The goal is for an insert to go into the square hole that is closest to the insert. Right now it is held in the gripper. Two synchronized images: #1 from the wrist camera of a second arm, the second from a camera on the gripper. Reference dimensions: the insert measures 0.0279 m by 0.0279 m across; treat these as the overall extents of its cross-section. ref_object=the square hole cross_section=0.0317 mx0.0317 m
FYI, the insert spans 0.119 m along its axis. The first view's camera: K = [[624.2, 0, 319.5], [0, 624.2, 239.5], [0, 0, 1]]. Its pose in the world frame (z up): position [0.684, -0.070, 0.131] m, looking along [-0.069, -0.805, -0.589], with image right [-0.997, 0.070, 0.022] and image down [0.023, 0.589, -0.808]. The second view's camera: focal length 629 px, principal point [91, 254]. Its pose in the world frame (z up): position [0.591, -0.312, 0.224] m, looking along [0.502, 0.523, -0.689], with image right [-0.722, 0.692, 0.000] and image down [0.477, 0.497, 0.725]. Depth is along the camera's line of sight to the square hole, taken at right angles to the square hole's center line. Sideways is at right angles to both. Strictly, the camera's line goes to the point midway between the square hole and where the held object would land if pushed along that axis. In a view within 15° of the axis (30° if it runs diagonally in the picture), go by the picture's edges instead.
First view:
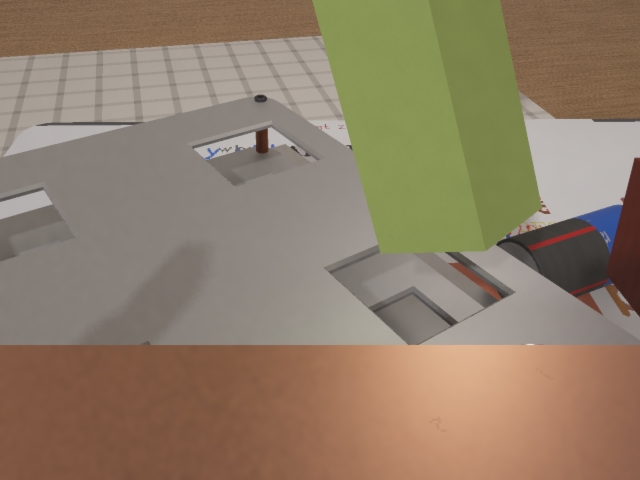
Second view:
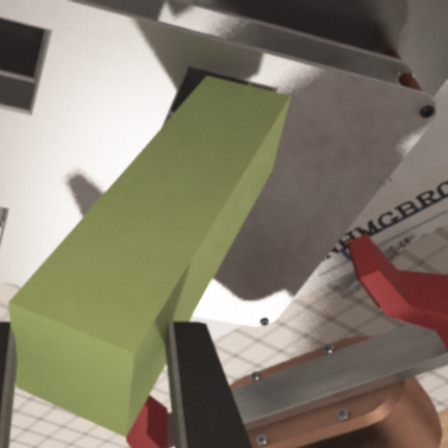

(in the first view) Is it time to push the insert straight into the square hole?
Not yet. Tilt the insert's tail end 22 degrees to the right and 18 degrees toward the viewer, pivoting on its leading end. Twist it 15 degrees clockwise, as seen from its tail end. Move the insert 8.2 mm to the left and 3.5 mm toward the viewer. Then push it straight in.
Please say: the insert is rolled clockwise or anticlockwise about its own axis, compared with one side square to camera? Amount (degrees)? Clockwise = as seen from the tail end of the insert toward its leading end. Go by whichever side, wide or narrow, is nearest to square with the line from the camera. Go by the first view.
clockwise, 34 degrees
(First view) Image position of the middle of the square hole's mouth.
[417, 279]
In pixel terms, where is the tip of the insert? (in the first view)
[461, 230]
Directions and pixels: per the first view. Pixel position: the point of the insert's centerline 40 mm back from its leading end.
[421, 61]
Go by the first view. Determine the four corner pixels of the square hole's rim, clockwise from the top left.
[328, 268], [421, 228], [510, 291], [412, 343]
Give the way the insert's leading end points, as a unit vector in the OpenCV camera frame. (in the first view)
[0.27, 0.93, 0.23]
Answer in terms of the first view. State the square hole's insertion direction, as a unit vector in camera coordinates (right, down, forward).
[-0.02, 0.81, 0.59]
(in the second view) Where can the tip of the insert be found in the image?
[240, 124]
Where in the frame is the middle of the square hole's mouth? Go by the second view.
[214, 116]
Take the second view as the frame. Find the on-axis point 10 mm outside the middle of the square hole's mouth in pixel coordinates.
[217, 133]
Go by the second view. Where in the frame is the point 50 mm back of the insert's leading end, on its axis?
[187, 201]
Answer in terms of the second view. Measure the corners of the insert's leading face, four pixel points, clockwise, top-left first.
[206, 75], [290, 95], [272, 170], [195, 149]
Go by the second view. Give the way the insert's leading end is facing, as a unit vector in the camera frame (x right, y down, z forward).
[0.46, -0.58, 0.68]
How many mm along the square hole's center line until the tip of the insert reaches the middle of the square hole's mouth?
14.1 mm
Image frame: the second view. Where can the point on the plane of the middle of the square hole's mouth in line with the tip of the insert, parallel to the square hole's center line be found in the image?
[233, 100]
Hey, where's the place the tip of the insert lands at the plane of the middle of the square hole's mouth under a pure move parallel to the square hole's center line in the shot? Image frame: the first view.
[452, 276]
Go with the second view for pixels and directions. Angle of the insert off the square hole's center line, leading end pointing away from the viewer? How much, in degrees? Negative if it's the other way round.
16
